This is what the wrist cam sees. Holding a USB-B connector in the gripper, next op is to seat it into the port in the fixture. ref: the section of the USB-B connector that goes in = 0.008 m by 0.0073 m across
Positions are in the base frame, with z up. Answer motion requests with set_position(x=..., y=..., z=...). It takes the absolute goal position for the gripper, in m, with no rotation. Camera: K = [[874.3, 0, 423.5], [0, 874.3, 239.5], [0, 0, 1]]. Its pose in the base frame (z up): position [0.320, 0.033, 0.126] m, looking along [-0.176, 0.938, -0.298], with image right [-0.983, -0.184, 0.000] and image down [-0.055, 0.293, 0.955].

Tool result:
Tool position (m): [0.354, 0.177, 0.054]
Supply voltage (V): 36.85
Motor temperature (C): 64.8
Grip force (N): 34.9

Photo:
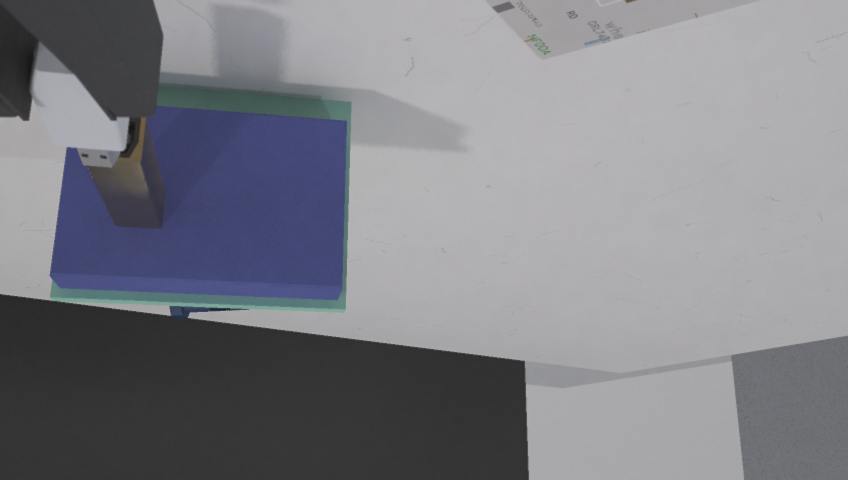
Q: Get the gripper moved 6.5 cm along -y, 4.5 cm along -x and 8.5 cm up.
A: set_position(x=0.309, y=0.112, z=0.139)

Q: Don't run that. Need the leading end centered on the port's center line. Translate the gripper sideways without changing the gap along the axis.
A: set_position(x=0.353, y=0.177, z=0.047)
